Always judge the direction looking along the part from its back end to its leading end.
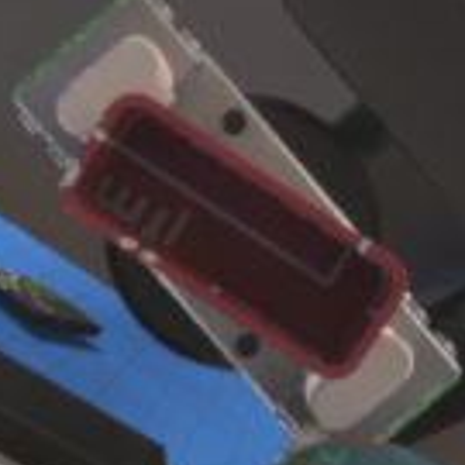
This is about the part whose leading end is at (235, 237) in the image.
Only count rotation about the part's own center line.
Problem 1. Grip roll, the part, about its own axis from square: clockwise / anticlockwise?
Clockwise
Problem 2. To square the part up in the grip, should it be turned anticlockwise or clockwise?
Anticlockwise
